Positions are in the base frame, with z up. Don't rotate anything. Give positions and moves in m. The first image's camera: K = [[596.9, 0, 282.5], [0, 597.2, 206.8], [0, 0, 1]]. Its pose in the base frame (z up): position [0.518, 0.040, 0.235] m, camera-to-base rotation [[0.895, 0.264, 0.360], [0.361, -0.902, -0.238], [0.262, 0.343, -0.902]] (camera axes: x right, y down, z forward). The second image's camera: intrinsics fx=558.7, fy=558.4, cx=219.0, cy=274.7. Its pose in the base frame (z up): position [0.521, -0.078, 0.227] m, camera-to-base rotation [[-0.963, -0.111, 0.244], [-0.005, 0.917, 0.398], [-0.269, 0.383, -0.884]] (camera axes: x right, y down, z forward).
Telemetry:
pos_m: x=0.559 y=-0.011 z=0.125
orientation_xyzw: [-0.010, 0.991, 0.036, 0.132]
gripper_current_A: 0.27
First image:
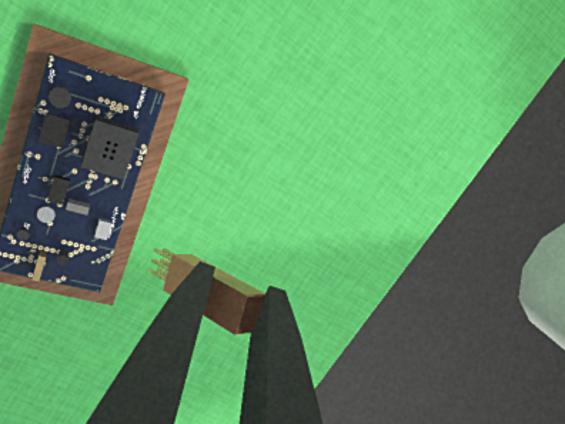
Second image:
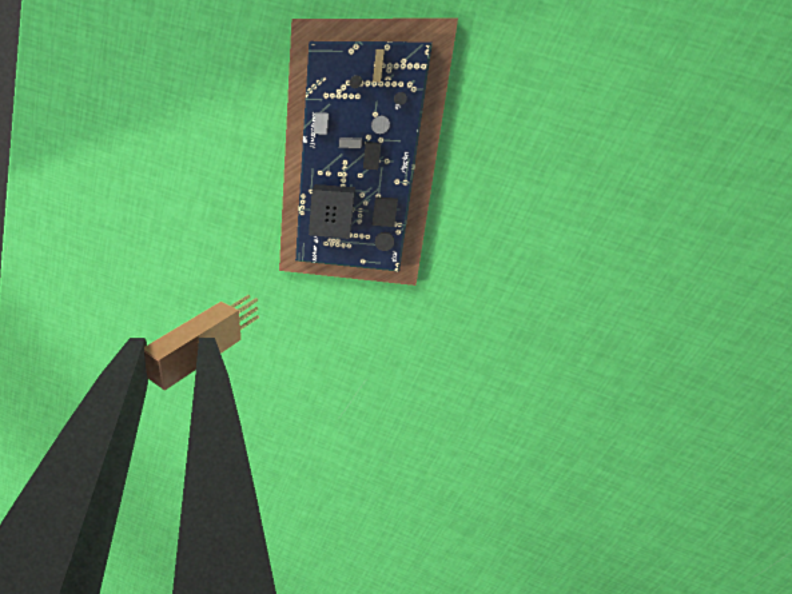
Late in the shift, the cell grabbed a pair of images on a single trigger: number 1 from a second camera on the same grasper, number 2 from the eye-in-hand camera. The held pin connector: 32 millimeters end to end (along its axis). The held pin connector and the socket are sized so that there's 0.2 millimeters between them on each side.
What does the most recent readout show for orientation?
[-0.010, 0.991, 0.036, 0.132]
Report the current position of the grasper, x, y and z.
x=0.559 y=-0.011 z=0.125
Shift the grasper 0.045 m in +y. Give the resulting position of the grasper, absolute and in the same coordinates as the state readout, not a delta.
x=0.559 y=0.034 z=0.125
